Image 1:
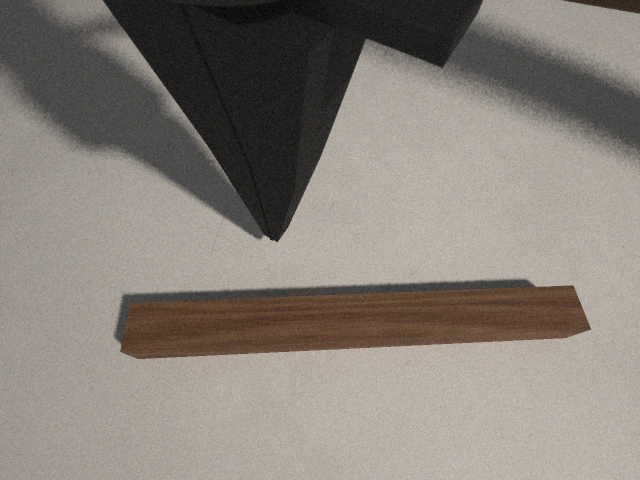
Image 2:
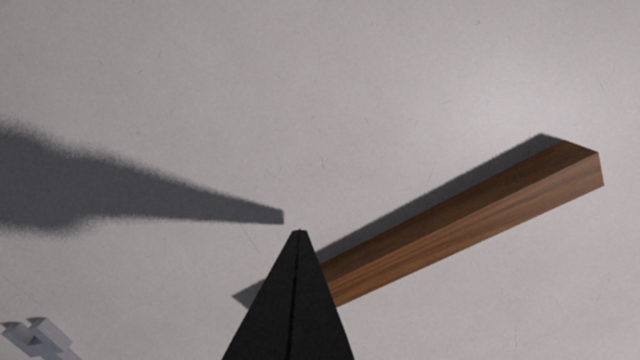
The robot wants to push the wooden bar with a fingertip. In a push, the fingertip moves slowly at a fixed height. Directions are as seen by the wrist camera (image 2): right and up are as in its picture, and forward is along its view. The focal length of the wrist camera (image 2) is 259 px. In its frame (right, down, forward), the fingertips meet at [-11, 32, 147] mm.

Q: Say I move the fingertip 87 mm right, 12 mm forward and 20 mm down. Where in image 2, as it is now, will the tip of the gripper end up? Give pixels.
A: [444, 263]

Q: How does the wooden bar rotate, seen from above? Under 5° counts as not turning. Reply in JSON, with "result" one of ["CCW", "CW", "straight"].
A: {"result": "straight"}
